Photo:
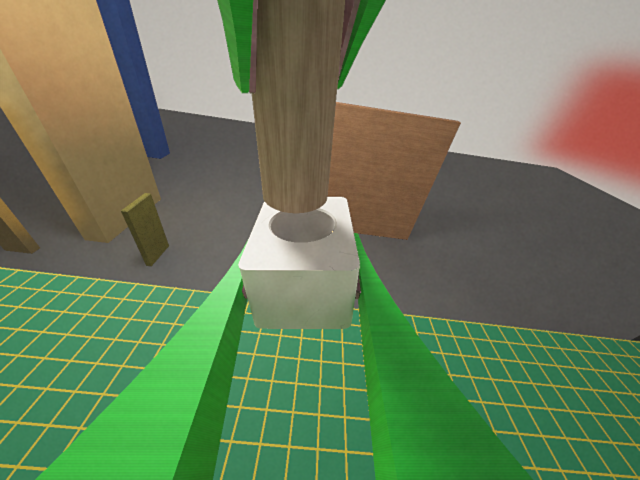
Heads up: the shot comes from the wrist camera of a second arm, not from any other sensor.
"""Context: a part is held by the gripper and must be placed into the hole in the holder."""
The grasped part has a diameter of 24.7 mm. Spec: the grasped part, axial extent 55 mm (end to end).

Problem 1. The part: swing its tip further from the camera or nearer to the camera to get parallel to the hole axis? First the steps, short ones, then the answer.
If it were straight, the part would be seen about 65° from end-on
It's seen about 60° from end-on
Its tail end leans 65 - 60 = 5° nearer to the camera, so its tip points further from the camera
Answer: Nearer

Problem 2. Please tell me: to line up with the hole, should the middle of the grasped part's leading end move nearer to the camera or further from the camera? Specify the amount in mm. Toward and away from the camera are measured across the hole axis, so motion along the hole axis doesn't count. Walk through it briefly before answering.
Tip at (295, 195), hole at (302, 222)
Gap along the axis ≈ 9.2 mm
Pushed straight in, it lands at (296, 216)
Its miss has a component of 6.5 px further from the camera
Scale that way ≈ 1.29 px/mm
Offset = 6.5 / 1.29 = 5.0 mm
Answer: Nearer, 5.0 mm

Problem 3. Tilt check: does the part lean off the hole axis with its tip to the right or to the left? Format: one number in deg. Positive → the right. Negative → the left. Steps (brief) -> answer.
Tip at (295, 195)
50 mm back along its center line: (293, 18)
If it were straight, that would be at (284, 19)
The difference has a component of 9.2 px to the right
At about 3.94 px/mm, that's 9.2 / 3.94 = 2.3 mm
Its tail end leans asin(2.3 / 50) = 3° that way, so its tip points to the left
Answer: -3
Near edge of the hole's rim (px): (304, 241)
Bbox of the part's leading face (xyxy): [263, 180, 327, 213]
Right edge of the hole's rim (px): (334, 220)
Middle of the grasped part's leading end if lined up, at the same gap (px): (301, 201)
